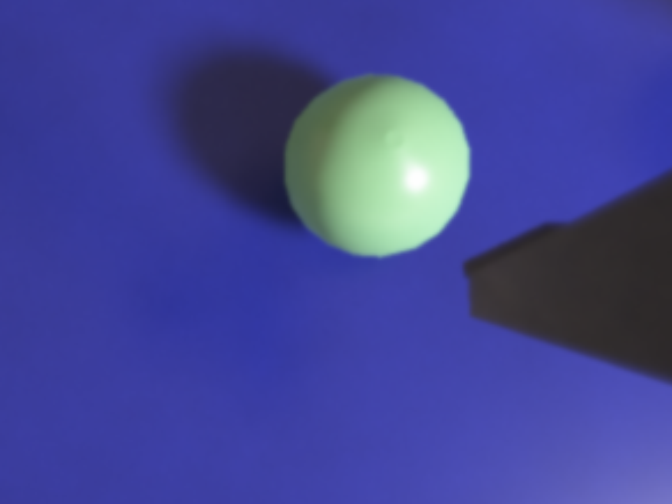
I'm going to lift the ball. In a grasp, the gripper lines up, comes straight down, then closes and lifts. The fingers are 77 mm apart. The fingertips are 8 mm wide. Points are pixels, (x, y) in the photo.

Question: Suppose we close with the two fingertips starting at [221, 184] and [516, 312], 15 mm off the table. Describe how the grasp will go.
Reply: A finger catches its edge, and pushes it aside.
